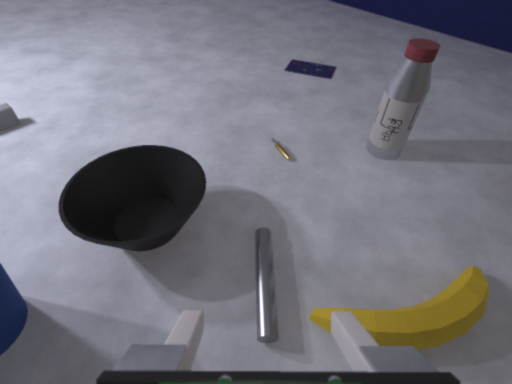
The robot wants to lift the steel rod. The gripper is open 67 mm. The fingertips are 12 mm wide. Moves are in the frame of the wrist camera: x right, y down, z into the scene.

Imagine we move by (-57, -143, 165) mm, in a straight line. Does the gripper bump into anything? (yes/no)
no
